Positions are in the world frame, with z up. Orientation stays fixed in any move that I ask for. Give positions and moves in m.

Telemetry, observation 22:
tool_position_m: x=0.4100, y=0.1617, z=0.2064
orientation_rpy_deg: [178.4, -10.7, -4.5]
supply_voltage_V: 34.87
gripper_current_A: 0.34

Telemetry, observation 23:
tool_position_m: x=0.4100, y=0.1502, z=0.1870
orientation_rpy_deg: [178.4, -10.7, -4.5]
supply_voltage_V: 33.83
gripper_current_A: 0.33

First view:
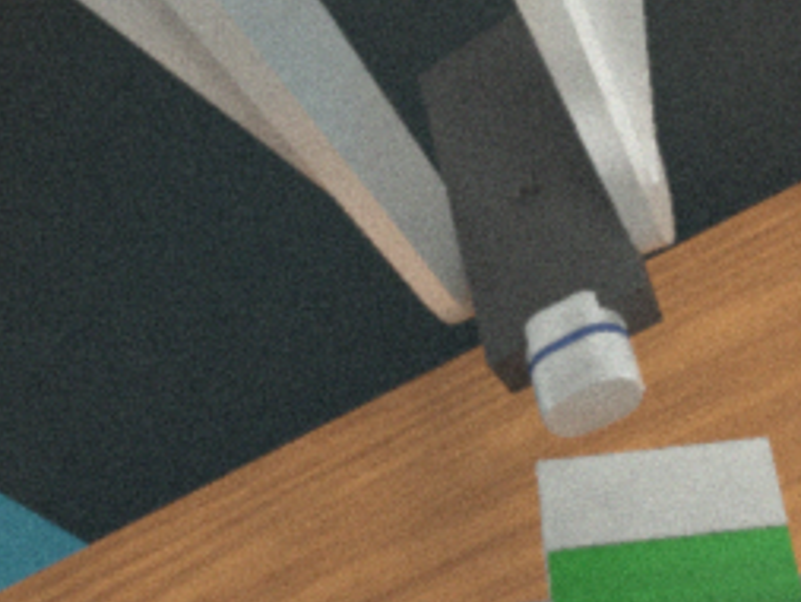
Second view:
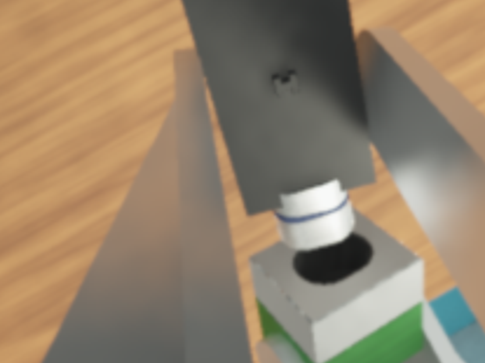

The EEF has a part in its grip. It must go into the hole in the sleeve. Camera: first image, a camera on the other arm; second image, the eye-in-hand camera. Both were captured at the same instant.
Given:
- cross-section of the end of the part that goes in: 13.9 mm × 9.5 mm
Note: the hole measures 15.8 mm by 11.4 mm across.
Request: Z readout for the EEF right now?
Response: 0.1870
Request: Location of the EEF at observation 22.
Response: x=0.4100, y=0.1617, z=0.2064
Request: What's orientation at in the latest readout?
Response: [178.4, -10.7, -4.5]
